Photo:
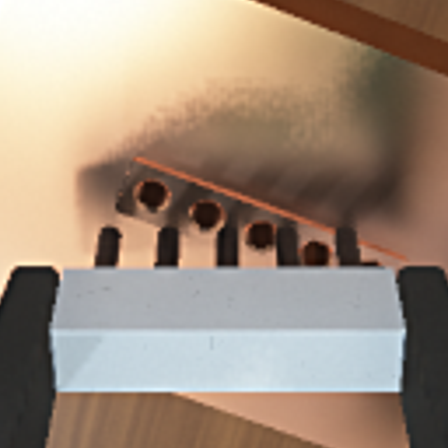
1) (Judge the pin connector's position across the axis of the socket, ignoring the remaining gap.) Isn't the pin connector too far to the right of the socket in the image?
No
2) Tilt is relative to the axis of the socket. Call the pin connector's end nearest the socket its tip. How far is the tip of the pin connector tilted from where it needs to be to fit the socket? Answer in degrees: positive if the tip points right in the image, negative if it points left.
-4°
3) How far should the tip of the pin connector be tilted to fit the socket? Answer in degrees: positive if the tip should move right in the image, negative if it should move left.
+4°
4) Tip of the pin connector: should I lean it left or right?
Right.
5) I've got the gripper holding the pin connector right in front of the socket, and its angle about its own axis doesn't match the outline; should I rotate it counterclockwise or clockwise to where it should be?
Rotate it 21° clockwise.
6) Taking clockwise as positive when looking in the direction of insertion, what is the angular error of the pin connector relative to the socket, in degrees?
-21°
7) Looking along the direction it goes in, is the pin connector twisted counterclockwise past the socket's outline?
Yes.
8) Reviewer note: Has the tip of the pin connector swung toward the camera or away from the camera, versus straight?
The tip has swung 6° toward the camera.
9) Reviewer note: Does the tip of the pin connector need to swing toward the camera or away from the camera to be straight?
The tip needs to swing 6° away from the camera.
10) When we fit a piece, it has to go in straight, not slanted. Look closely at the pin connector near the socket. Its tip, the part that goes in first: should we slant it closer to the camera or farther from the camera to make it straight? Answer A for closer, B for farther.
B
